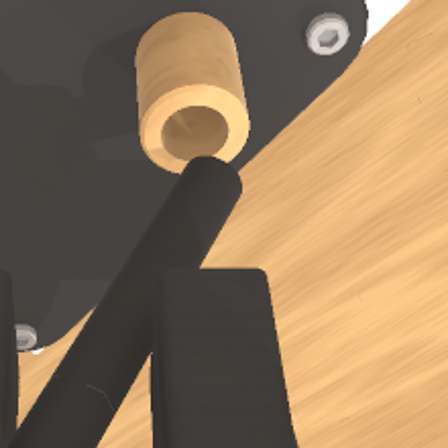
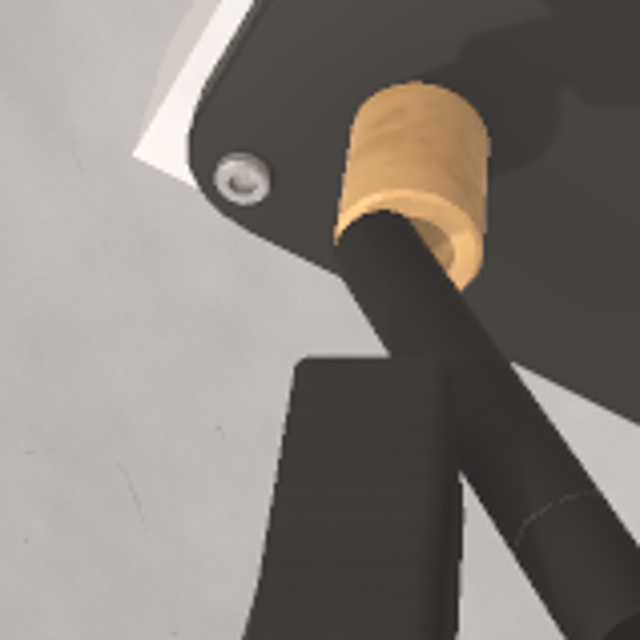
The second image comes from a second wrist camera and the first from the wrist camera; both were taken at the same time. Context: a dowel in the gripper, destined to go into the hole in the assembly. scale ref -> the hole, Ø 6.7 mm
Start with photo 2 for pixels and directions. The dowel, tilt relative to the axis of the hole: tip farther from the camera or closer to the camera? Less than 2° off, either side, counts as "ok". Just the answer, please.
farther
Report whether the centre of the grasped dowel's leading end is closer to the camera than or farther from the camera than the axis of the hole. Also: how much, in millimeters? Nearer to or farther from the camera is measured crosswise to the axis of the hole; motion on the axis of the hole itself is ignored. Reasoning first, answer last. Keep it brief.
Photo 2: tip at [372, 243], hole at [408, 252]
Photo 1: tip at [215, 177], hole at [194, 134]
Let g be the gap along the axis, d the offset away from photo 2's camera, and s the offset to the right in photo 2
s ≈ -2.6 mm
In photo 2 it looks -0.3 mm out along the axis: 0.66 g + 0.76 d + 0.01 s = -0.3
In photo 1 it looks 4.5 mm out along the axis: 0.61 g - 0.74 d - 0.28 s = 4.5
Solving: g = 2.8 mm, d = -2.8 mm
=> closer, 2.8 mm
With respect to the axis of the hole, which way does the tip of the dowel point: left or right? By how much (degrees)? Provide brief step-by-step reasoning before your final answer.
Tip at [372, 243]
30 mm back along its center line: [565, 536]
If it were straight, that would be at [326, 597]
The difference has a component of 229.9 px right
At about 17.85 px/mm, that's 229.9 / 17.85 = 12.9 mm
Its tail end leans asin(12.9 / 30) = 25° that way, so its tip points left
=> left, 25°
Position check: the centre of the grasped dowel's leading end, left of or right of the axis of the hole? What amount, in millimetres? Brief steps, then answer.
Tip at [372, 243], hole at [408, 252]
Gap along the axis ≈ 2.8 mm
Pushed straight in, it lands at [375, 217]
Its miss has a component of 37.1 px left
Scale that way ≈ 14.09 px/mm
Offset = 37.1 / 14.09 = 2.6 mm
=> left, 2.6 mm
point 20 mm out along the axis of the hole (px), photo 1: [211, 279]
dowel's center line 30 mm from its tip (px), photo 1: [79, 402]
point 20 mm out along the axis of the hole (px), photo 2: [387, 460]
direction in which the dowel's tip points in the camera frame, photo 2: [-0.45, -0.66, 0.60]
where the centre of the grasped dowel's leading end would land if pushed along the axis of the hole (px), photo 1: [212, 159]
